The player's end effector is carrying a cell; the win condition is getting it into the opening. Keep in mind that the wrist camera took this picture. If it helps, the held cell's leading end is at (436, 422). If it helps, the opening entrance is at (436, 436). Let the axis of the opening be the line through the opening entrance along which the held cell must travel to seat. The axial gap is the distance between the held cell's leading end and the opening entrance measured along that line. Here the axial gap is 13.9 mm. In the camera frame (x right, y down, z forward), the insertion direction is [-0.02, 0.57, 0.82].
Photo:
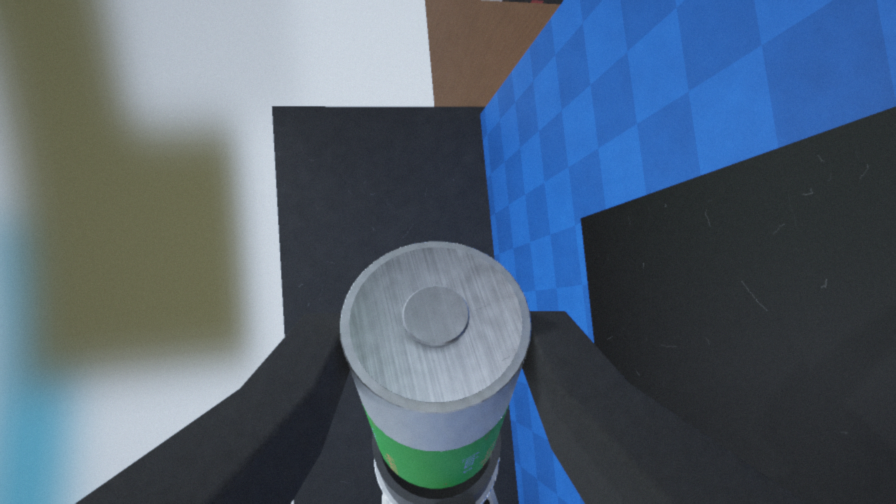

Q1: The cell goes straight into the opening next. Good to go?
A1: Yes. It's lined up and straight, so push it straight in.
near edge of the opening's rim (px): (437, 499)
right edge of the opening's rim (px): (493, 435)
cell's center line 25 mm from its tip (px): (436, 390)
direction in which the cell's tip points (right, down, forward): [-0.02, 0.57, 0.82]
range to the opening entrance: 15.8 cm
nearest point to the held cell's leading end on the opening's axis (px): (436, 422)
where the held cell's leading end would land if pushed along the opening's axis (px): (436, 436)
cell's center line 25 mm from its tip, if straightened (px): (436, 390)
